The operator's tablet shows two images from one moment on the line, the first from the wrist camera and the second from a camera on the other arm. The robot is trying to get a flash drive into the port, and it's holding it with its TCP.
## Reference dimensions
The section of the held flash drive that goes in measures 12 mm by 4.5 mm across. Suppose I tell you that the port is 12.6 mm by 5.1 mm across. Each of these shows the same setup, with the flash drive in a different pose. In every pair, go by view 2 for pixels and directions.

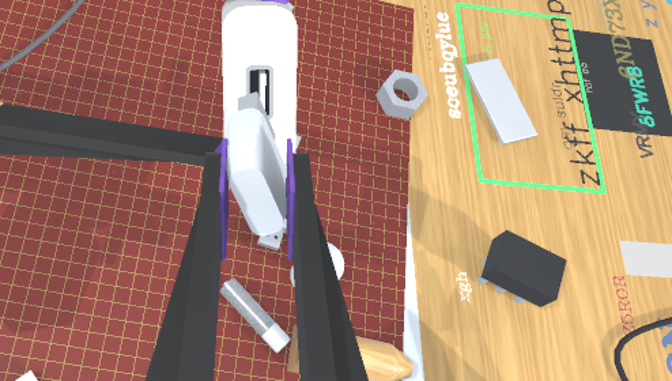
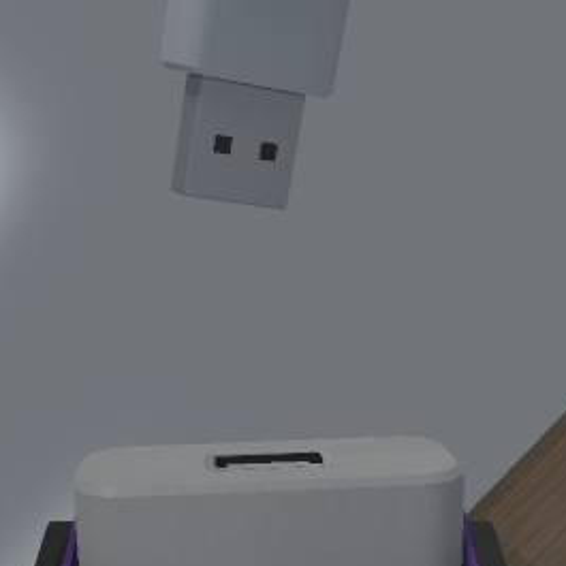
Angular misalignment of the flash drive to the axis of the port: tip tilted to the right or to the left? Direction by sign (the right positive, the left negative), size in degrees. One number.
-11

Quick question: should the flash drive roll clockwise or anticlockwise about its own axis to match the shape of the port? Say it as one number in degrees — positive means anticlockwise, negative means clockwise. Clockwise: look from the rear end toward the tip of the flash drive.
-21

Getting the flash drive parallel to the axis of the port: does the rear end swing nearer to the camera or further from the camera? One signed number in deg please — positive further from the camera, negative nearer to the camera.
+2

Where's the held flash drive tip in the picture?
(228, 200)

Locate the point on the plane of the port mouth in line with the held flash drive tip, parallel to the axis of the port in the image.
(236, 465)

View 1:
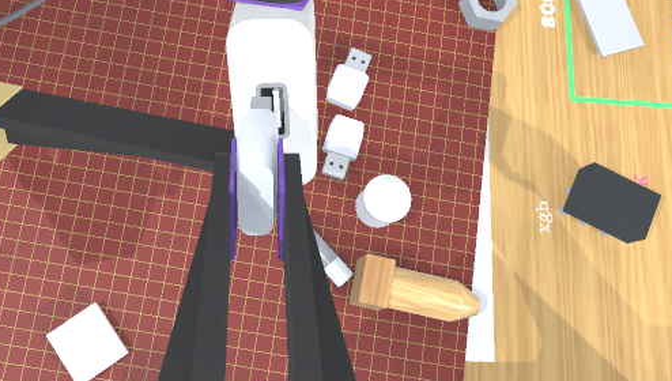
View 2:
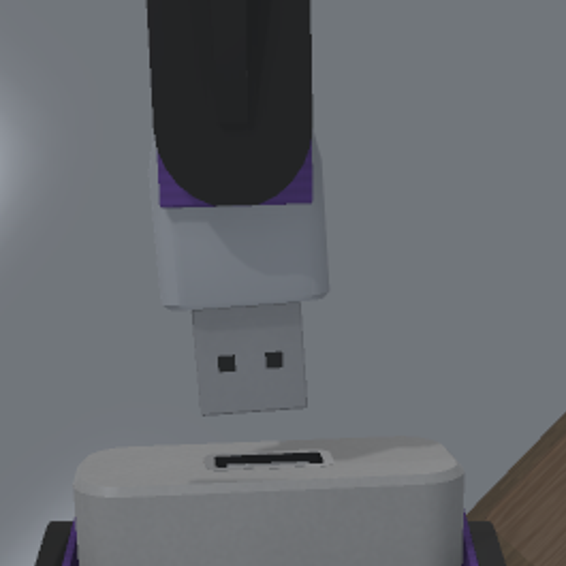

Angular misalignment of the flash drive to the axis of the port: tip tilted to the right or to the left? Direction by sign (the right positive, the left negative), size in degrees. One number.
+3

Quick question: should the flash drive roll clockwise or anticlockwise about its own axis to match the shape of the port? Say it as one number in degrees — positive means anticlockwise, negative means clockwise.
+3

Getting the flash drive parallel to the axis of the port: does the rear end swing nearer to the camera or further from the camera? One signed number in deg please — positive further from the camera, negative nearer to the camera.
-2

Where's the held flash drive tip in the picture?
(254, 408)

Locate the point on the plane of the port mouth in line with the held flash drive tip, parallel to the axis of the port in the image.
(255, 465)

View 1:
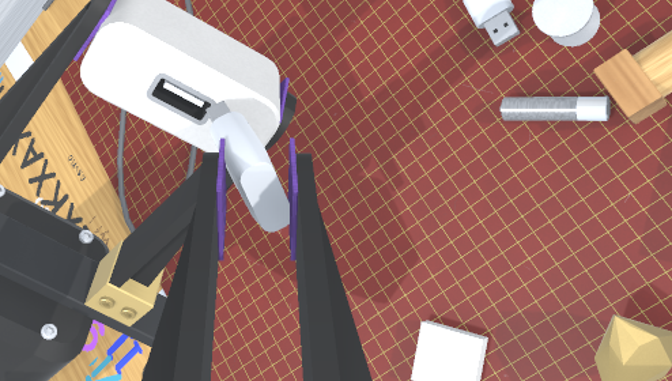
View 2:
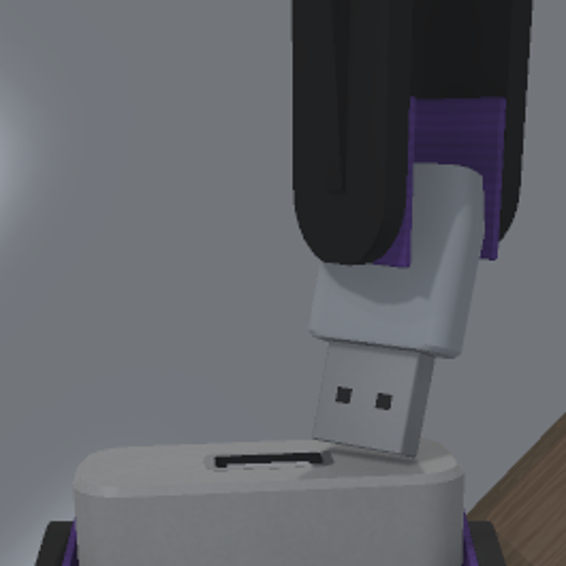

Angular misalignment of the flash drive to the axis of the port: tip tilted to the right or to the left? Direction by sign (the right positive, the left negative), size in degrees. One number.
-11

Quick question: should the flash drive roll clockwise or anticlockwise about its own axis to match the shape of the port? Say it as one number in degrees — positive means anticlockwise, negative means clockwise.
+38

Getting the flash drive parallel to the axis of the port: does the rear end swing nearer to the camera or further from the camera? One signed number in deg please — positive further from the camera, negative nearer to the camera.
-14

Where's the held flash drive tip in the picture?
(363, 448)

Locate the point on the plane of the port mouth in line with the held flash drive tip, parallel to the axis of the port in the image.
(363, 456)

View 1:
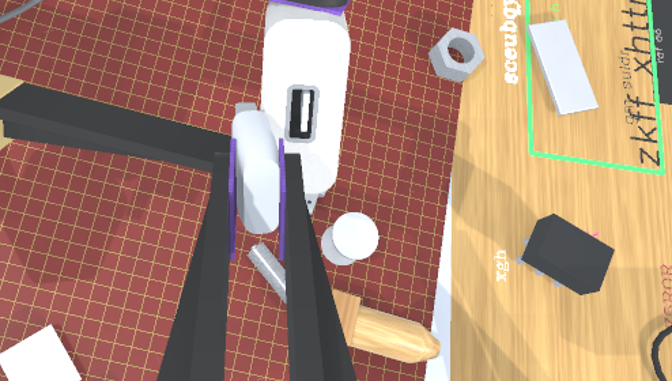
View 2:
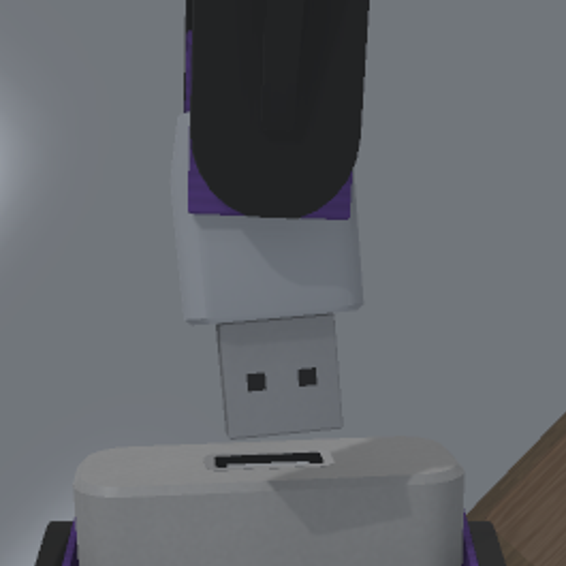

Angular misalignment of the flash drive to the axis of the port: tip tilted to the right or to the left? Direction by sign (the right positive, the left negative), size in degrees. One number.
+4

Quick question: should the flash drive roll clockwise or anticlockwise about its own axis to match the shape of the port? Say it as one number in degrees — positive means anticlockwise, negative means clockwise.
-2

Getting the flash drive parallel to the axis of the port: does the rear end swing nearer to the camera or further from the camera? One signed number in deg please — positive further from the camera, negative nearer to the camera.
-8

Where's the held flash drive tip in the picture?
(284, 432)

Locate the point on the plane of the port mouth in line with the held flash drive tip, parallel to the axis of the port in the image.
(285, 490)

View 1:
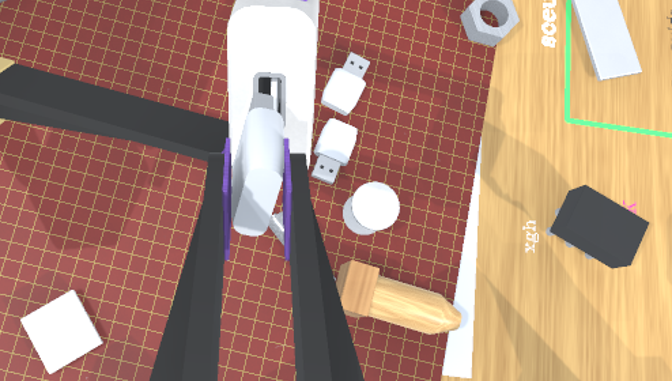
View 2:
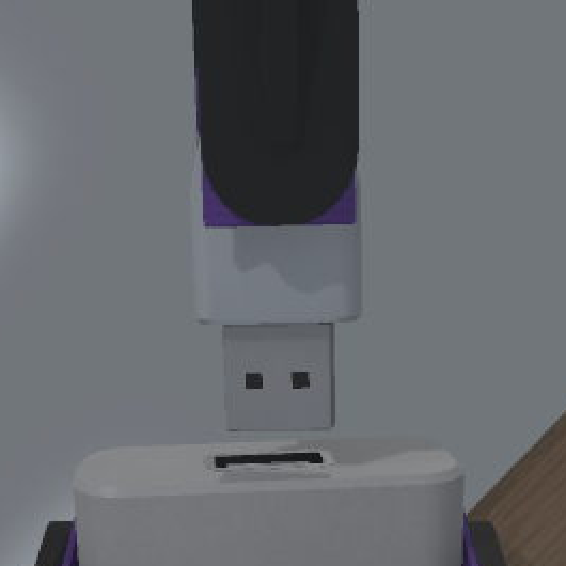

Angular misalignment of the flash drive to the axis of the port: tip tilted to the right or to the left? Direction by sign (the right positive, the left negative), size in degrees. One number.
0

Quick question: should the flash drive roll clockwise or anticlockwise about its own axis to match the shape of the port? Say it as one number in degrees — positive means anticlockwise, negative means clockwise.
+14

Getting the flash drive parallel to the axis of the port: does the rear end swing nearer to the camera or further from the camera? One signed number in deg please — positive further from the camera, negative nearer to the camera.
-6

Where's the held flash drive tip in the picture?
(281, 428)

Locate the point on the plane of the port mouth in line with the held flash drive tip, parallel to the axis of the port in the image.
(282, 464)
